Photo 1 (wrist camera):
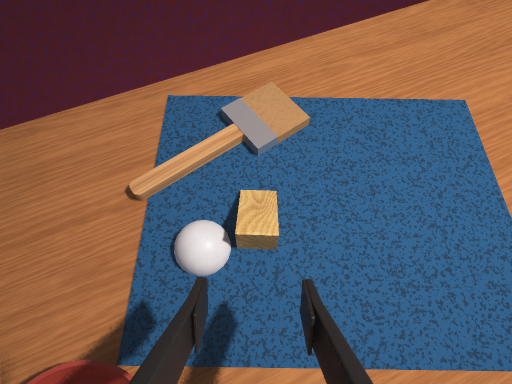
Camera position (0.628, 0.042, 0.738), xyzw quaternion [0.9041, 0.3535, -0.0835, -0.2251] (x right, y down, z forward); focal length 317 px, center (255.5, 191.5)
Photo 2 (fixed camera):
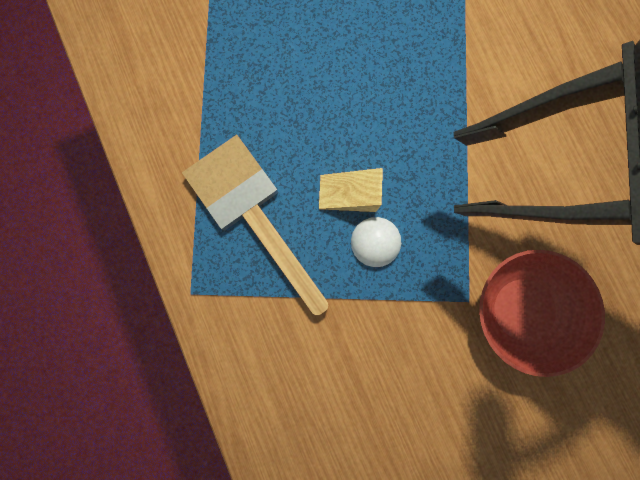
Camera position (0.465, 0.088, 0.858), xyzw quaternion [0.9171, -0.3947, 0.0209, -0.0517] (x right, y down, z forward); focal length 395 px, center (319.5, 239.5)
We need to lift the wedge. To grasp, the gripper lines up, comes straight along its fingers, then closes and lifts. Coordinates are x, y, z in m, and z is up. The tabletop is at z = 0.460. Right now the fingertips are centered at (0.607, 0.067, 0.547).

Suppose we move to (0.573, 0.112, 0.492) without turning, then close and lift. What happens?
It's held firmly, and lifts cleanly.

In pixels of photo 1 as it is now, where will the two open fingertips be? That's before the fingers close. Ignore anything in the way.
(228, 235) and (294, 236)

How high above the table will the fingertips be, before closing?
0.032 m

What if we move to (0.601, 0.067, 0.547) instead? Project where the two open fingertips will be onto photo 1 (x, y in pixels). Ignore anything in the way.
(200, 286) and (292, 288)

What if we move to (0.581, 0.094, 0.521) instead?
(216, 246) and (292, 247)

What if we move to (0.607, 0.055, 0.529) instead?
(197, 314) and (284, 315)

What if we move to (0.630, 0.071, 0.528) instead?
(243, 320) and (330, 321)
